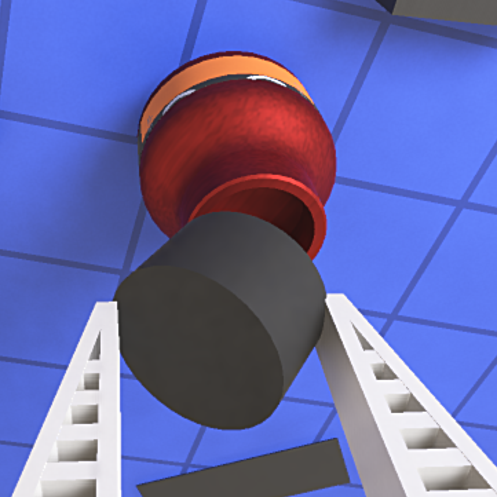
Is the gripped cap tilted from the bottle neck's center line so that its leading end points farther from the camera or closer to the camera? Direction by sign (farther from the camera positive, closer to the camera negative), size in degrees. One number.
15
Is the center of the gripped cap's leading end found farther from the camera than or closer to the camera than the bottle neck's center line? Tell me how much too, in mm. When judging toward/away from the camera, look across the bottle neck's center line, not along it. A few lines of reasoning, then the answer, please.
Leading end at [243, 288], bottle neck at [256, 237]
Gap along the axis ≈ 12.8 mm
Pushed straight on, it lands at [234, 251]
Its miss has a component of 7.9 px farther from the camera
Scale that way ≈ 3.61 px/mm
Offset = 7.9 / 3.61 = 2.2 mm
So: 2.2 mm farther
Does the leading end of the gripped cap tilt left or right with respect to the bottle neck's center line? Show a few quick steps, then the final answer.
Leading end at [243, 288]
20 mm back along its center line: [196, 344]
If it were straight, that would be at [261, 361]
The difference has a component of 58.6 px left
At about 5.53 px/mm, that's 58.6 / 5.53 = 10.6 mm
Its tail end leans asin(10.6 / 20) = 32° that way, so its leading end points right
So: Right
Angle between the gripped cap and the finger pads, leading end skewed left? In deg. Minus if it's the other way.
-35
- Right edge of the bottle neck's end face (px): [324, 219]
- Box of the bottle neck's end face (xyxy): [187, 178, 324, 289]
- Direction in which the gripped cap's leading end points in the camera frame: [0.55, -0.44, 0.71]
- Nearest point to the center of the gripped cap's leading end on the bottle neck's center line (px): [267, 274]
